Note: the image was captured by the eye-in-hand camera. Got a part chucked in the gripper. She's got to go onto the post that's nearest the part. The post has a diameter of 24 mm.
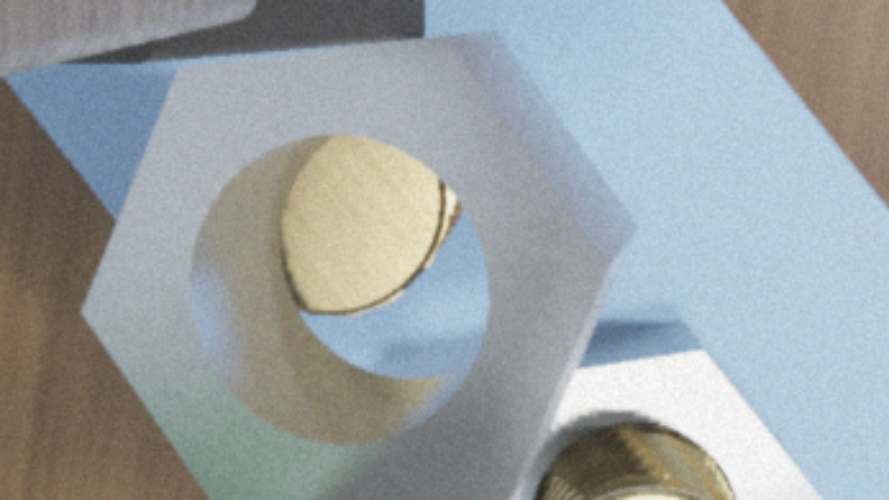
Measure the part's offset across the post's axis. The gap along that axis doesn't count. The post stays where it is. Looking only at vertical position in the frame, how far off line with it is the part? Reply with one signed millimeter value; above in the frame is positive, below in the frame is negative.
-3.8 mm
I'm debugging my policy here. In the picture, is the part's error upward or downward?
Downward
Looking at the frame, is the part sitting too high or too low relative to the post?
Too low
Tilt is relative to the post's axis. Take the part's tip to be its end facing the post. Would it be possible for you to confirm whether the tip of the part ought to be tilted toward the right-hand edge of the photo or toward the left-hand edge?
It ought to be tilted toward the left-hand edge.
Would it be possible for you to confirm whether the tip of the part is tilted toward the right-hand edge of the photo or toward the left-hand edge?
It is tilted toward the right-hand edge.
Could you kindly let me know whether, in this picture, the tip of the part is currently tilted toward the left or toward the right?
The tip is tilted toward the right.
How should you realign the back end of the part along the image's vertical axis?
Tilt it up
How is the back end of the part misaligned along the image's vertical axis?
Tilted down
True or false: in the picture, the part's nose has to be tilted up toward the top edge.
False
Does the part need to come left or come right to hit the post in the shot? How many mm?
Left, 8.3 mm
